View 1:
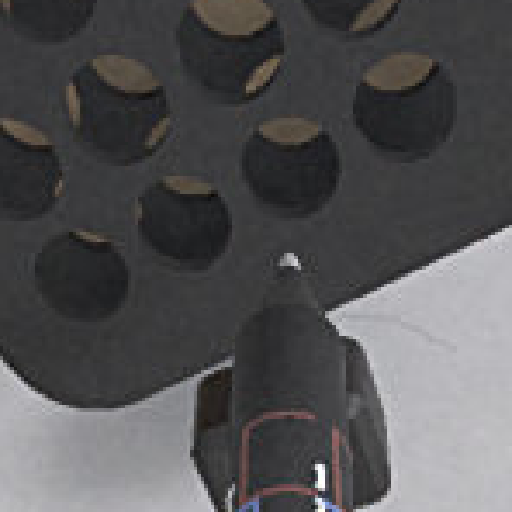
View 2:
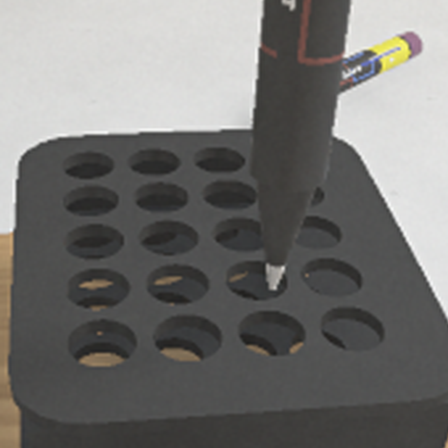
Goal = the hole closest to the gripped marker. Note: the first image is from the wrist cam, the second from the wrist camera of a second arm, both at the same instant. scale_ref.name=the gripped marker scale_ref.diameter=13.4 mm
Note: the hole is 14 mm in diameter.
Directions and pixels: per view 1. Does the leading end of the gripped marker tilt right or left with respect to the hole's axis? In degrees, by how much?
0°
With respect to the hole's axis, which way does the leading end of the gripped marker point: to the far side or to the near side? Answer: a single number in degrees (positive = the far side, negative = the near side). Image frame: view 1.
+1
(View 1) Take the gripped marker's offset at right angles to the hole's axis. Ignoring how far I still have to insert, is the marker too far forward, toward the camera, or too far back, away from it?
It's too far back.
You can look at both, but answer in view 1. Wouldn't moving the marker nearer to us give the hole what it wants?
Yes
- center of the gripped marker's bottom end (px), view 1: x=288, y=257
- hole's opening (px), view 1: x=289, y=169
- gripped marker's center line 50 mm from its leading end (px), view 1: x=289, y=474
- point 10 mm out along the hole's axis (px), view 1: x=289, y=202
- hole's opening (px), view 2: x=271, y=332
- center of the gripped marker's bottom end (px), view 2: x=272, y=287
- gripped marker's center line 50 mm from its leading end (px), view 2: x=303, y=37
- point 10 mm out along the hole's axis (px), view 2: x=277, y=294
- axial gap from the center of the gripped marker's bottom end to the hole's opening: 15.3 mm
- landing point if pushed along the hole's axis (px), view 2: x=264, y=347
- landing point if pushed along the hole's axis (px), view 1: x=288, y=205
